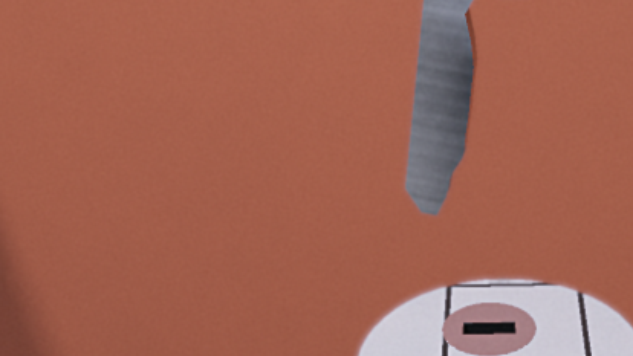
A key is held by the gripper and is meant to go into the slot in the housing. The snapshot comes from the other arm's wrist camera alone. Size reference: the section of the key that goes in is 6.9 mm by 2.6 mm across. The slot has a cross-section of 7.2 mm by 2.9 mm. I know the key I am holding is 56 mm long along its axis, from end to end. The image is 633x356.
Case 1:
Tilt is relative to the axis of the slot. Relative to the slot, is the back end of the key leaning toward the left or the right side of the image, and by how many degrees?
Toward the right side, 9 degrees
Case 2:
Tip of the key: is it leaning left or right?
Left.
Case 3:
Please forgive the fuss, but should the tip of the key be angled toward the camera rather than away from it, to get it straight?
Yes
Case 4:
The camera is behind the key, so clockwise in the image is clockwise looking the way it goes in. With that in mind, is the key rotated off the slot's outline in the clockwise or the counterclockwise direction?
It's rotated off in the clockwise direction.
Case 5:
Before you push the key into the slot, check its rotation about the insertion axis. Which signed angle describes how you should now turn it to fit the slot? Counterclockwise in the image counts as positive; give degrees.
+9°
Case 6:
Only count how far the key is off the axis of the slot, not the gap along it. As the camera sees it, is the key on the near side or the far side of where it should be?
the far side
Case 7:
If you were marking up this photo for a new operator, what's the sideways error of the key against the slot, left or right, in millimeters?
Left, 7.0 mm
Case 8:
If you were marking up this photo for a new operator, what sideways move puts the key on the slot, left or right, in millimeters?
Right, 7.0 mm
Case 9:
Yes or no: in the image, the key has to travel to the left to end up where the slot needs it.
No
